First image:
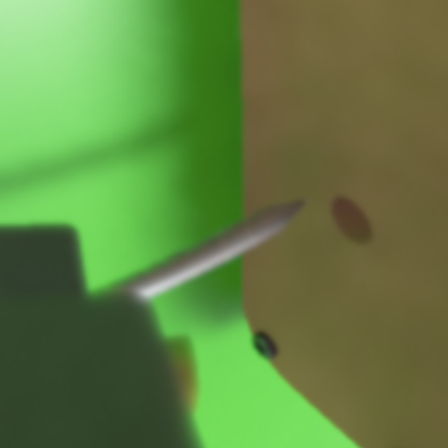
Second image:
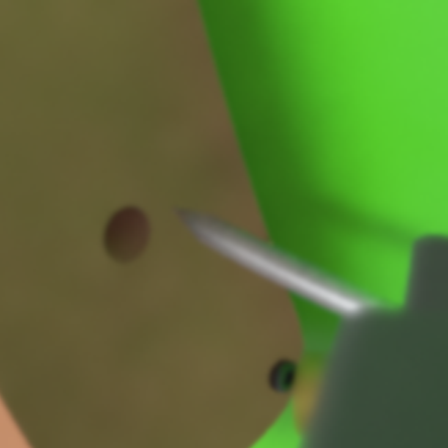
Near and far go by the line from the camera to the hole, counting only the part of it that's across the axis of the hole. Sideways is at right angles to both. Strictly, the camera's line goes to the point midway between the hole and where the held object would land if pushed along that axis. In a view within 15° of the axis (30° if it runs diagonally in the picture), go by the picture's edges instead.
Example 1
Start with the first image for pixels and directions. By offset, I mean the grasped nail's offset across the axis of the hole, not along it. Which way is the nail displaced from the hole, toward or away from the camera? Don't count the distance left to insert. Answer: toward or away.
away
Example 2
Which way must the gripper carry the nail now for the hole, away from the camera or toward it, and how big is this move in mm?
Toward the camera, 3 mm.
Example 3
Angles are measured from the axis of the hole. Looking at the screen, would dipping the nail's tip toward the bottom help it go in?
No
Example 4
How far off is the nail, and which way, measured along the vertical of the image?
4 mm toward the top
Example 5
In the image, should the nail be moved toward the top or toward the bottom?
Bottom
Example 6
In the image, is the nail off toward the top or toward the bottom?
Top
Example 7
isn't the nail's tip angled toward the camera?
no
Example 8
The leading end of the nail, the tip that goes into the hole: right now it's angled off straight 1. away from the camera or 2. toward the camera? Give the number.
1
